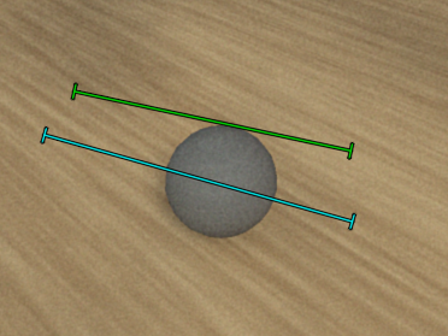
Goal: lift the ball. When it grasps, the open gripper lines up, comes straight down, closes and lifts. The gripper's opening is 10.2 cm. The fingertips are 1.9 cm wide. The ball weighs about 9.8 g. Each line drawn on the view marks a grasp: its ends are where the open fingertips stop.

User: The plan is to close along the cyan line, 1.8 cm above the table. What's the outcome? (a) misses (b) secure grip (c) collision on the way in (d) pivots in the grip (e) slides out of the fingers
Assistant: b
